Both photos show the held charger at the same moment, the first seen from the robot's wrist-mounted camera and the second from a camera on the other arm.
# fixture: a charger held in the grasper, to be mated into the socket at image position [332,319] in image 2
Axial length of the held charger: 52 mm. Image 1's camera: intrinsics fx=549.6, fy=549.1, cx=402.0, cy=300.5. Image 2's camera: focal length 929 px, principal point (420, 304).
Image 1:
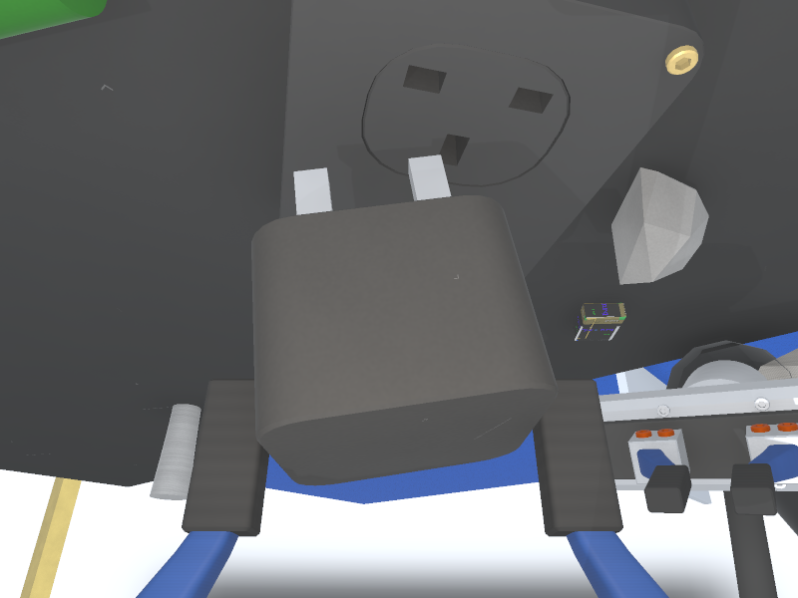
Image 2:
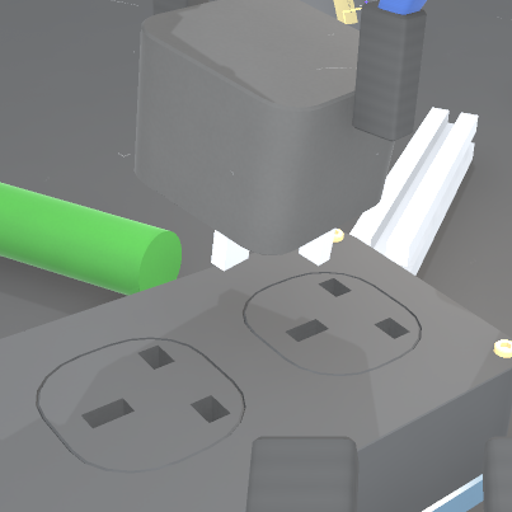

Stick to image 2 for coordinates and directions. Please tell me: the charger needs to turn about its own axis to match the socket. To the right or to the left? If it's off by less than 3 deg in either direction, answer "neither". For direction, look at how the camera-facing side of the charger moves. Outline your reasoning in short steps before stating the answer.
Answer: Across its leading end, its midline runs from (208, 222) to (297, 279)
Matched to the socket, that would run from (219, 218) to (287, 284)
So it's rolled about 13° to the right
So: left
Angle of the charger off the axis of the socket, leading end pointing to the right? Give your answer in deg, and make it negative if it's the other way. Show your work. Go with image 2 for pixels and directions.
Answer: Leading end at (252, 250)
50 mm back along its center line: (280, 52)
If it were straight, that would be at (249, 40)
The difference has a component of 31.9 px to the right
At about 4.96 px/mm, that's 31.9 / 4.96 = 6.4 mm
Its back end leans asin(6.4 / 50) = 7° that way, so its leading end points to the left
So: -7
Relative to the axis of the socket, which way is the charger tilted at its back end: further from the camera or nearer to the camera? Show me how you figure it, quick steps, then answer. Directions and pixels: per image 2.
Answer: If it were straight, the charger would be seen about 60° from end-on
It's seen about 54° from end-on
Its back end leans 60 - 54 = 6° nearer to the camera, so its leading end points further from the camera
So: nearer
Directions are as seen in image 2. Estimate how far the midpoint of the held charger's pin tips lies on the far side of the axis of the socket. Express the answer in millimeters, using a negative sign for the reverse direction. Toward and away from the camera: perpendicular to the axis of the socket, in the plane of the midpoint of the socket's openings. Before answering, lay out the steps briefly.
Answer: Image 2: leading end at (252, 250), socket at (332, 319)
Image 1: leading end at (370, 199), socket at (463, 125)
Let g be the gap along the axis, d the offset away from image 2's camera, and s the offset to the right in image 2
s ≈ -19.1 mm
In image 2 it looks 15.5 mm out along the axis: 0.82 g + 0.57 d + 0.03 s = 15.5
In image 1 it looks 12.9 mm out along the axis: 0.7 g - 0.61 d - 0.38 s = 12.9
Solving: g = 14.5 mm, d = 7.4 mm
So: +7.4
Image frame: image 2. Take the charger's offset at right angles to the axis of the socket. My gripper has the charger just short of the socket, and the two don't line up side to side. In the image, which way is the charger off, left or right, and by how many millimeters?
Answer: Left, 19.1 mm
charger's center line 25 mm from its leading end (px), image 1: (387, 303)
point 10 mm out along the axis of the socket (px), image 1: (465, 161)
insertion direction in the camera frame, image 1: [0.01, -0.88, 0.47]
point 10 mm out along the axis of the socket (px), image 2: (333, 284)
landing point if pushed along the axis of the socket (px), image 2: (252, 301)
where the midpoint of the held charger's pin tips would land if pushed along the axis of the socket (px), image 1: (372, 148)
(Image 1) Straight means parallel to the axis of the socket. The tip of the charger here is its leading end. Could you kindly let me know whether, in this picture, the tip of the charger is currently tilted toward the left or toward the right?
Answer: The tip is tilted toward the left.
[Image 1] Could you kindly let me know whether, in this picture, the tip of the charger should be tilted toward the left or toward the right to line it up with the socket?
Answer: The tip should be tilted toward the right.
